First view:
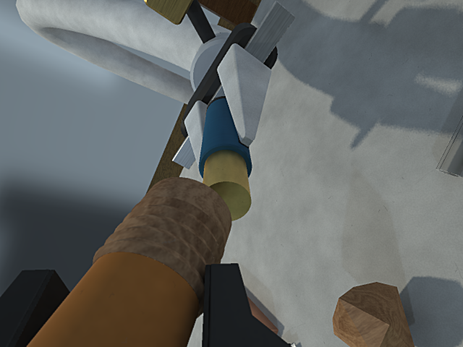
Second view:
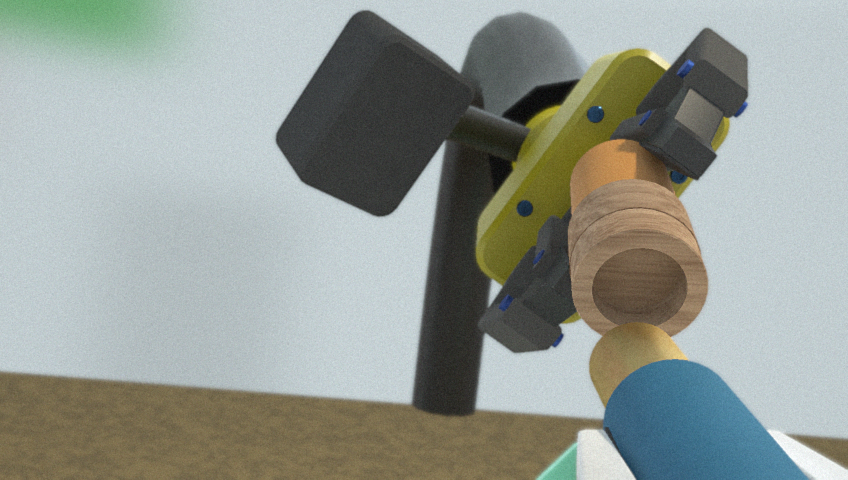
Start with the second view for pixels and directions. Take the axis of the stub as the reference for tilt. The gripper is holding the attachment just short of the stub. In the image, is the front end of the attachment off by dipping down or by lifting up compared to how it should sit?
down

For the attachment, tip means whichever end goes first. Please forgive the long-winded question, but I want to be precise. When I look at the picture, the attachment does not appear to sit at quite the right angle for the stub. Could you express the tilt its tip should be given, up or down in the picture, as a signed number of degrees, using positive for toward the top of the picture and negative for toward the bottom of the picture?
+12°

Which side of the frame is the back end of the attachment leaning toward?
Right

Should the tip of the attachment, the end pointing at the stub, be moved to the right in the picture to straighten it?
Yes

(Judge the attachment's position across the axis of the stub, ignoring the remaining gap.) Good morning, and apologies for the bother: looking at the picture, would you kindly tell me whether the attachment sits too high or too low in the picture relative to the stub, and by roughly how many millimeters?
Too high, by 11.7 mm

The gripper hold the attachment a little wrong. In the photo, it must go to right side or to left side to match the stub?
Left side
